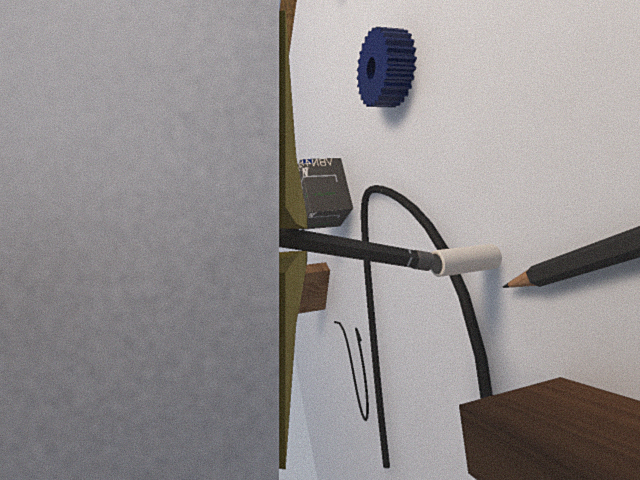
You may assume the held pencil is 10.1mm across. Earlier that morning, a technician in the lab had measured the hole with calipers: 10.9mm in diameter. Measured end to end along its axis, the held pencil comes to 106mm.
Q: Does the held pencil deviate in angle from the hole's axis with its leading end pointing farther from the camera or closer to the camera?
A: farther
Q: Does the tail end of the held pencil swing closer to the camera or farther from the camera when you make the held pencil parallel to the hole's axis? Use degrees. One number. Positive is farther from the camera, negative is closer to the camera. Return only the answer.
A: 8
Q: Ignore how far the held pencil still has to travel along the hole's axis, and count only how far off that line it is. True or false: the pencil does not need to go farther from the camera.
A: True
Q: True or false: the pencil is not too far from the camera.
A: False
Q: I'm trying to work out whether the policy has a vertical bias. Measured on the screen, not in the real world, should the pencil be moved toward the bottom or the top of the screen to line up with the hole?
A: Bottom
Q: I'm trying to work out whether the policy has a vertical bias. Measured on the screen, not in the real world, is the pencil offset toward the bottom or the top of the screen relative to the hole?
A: Top
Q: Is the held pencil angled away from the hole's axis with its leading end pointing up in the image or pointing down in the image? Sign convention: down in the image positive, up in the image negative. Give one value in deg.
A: 13
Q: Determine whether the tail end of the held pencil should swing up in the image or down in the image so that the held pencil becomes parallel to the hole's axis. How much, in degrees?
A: 13° down
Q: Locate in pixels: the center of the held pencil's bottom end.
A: [429, 261]
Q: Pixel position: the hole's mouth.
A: [436, 263]
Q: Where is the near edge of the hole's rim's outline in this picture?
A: [442, 263]
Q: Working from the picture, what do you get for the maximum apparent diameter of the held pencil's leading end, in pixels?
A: 15
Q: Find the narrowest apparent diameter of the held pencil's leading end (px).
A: 10
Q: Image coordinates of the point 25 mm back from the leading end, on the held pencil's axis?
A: [389, 255]
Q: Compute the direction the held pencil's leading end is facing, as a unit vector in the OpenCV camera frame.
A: [0.91, 0.16, 0.39]
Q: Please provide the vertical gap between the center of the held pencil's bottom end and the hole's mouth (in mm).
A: 2
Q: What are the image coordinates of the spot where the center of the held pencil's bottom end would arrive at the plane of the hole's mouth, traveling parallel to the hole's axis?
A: [432, 261]
